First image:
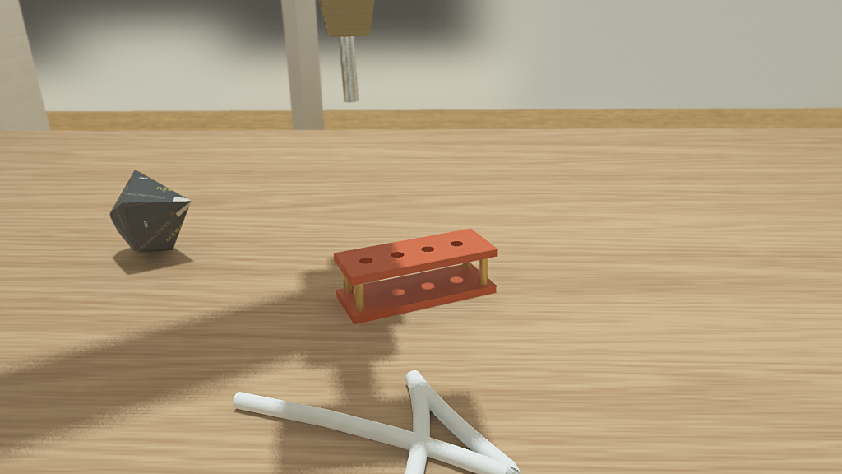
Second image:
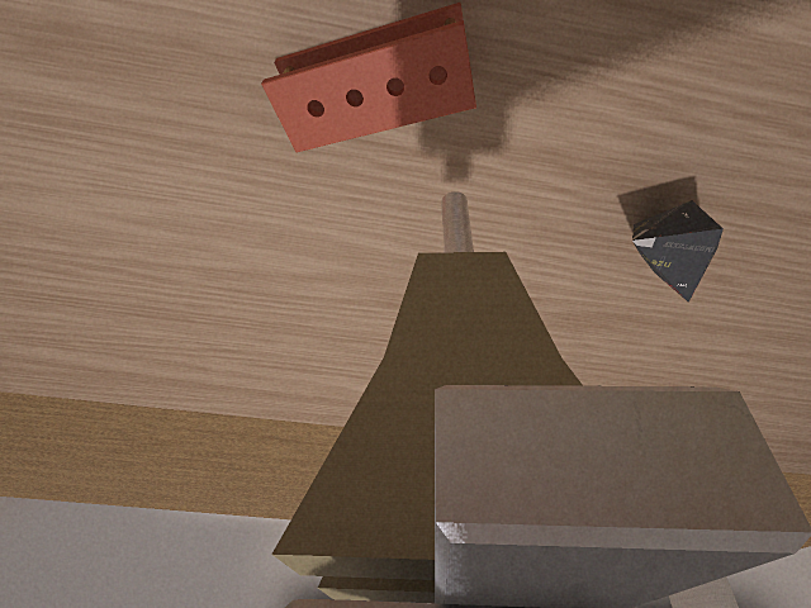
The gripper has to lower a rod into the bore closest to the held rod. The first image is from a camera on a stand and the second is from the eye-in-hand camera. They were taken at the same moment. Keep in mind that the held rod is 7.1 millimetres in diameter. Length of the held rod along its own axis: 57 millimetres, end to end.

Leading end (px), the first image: [351, 101]
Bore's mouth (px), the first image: [366, 260]
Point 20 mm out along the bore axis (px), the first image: [364, 225]
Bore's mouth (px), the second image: [438, 75]
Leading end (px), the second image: [454, 202]
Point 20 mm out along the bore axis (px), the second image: [438, 97]
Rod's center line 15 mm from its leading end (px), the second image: [457, 240]
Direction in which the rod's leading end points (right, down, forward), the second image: [0.01, -0.78, 0.62]
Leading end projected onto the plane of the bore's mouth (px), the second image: [446, 74]
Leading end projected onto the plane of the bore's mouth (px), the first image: [359, 261]
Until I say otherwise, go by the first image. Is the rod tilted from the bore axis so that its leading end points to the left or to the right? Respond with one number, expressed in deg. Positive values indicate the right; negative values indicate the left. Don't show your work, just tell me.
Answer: 2
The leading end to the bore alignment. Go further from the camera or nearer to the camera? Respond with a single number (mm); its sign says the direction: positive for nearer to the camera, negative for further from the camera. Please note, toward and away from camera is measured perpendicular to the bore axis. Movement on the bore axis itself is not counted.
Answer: 0
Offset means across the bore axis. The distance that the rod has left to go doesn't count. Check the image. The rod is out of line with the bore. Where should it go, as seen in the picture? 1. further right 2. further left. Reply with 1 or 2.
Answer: 1
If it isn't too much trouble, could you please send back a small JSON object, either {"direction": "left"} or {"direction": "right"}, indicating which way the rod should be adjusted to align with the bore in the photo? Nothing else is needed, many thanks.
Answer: {"direction": "right"}
